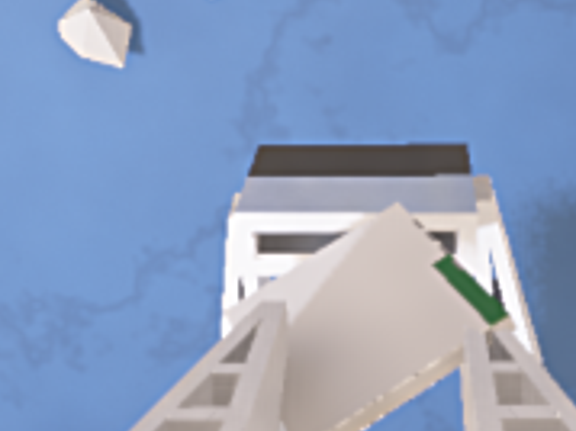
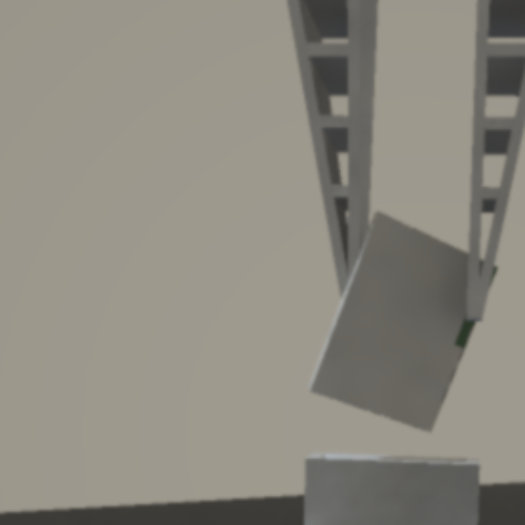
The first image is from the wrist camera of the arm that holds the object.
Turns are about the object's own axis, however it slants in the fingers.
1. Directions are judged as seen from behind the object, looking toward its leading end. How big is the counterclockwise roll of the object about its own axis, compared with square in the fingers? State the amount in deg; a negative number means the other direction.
25.8
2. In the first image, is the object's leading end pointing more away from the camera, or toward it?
Away
